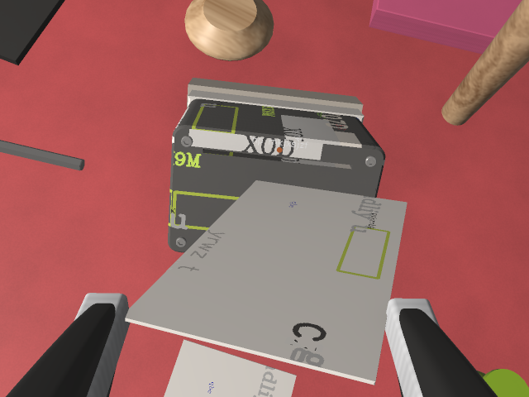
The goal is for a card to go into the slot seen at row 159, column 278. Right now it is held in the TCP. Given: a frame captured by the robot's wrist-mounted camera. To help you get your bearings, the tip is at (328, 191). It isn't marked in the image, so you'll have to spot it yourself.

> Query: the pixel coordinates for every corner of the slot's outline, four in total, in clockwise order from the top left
(205, 149), (350, 164), (349, 168), (204, 153)
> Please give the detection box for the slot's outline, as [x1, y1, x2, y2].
[204, 149, 350, 168]
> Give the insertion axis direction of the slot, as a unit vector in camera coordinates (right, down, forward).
[-0.01, -0.40, 0.92]
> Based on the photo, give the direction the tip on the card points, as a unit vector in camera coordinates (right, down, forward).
[0.32, -0.38, 0.87]
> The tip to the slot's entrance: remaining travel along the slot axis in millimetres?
9.2 mm
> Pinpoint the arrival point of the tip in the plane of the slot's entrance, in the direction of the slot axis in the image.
(324, 182)
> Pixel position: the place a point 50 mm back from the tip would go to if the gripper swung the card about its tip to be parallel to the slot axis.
(354, 266)
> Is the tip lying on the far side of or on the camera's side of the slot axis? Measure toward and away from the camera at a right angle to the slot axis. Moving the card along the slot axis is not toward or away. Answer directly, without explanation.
far side
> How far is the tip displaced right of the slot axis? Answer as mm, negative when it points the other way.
14.6
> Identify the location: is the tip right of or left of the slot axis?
right
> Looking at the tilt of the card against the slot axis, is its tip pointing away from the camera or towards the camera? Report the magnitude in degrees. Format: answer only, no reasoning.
away, 5 degrees
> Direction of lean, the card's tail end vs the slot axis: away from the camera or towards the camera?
towards
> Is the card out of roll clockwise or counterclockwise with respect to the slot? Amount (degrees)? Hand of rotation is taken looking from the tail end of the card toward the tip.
counterclockwise, 6 degrees
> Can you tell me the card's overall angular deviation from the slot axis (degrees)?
20 degrees
